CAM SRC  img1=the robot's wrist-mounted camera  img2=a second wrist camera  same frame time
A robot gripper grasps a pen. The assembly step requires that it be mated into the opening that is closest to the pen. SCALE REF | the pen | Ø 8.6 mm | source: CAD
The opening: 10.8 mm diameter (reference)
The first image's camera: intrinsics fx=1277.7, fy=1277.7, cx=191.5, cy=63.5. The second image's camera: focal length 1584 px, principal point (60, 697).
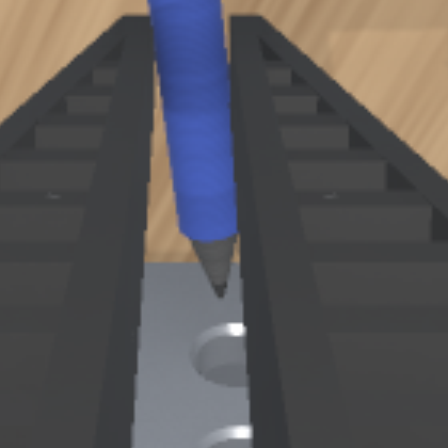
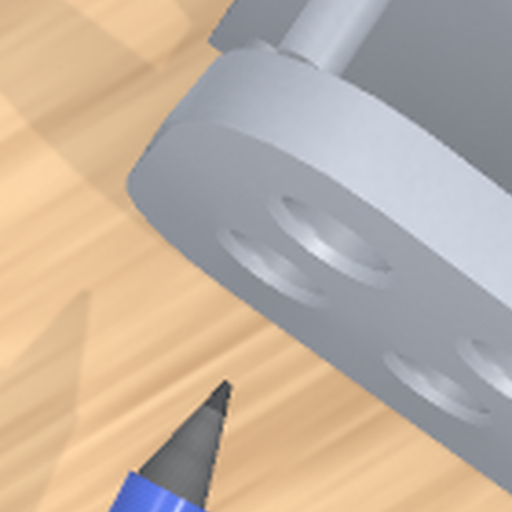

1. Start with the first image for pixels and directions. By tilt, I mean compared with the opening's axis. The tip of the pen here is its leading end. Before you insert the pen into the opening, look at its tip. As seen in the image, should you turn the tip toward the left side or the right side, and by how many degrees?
The left side, 6.5 degrees

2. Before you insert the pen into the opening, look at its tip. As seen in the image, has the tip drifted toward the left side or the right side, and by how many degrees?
The right side, 6.5 degrees

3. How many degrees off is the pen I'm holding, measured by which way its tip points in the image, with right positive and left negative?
6.5°

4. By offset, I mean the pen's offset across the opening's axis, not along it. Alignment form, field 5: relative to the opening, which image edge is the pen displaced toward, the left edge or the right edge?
Left edge

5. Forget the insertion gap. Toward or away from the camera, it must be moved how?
Away from the camera

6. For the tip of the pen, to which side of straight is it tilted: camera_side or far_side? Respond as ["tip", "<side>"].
["tip", "camera_side"]

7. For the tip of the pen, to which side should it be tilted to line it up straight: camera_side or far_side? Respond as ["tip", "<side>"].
["tip", "far_side"]
